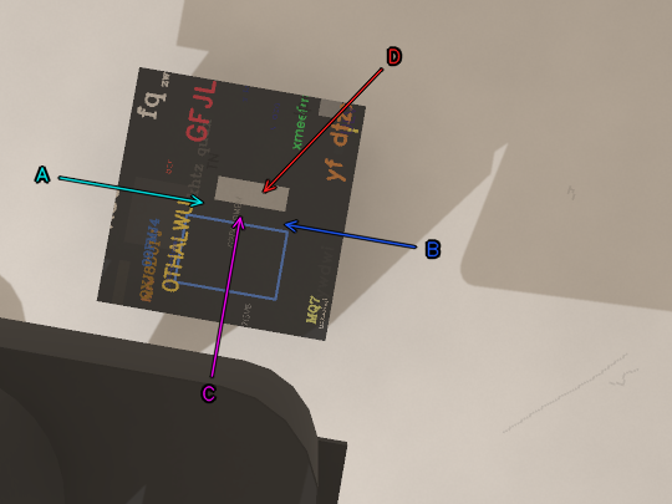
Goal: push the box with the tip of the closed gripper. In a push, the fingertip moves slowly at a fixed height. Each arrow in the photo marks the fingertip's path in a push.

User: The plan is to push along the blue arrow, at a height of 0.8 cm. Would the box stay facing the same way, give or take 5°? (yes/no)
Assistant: yes

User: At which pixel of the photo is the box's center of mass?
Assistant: [239, 210]

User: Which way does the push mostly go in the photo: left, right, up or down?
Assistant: left
